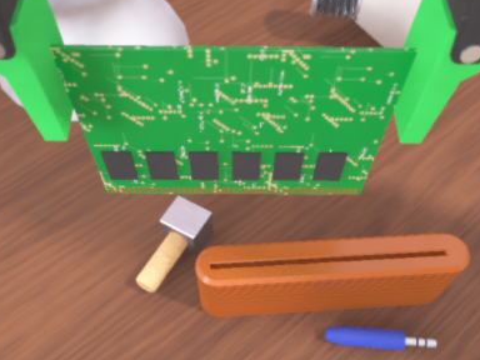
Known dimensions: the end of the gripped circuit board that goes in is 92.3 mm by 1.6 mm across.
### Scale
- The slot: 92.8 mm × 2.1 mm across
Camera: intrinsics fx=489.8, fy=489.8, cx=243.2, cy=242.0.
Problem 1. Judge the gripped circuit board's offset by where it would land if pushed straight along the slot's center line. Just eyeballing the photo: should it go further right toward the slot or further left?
It should go further right.

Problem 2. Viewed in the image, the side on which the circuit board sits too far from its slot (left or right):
Left

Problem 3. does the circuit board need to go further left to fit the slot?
no

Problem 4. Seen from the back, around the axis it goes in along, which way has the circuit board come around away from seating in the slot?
Clockwise

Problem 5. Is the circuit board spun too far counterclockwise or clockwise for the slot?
Clockwise

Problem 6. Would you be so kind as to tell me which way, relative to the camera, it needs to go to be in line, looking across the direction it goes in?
Toward the camera

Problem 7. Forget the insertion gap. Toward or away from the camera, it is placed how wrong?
Too far away from the camera
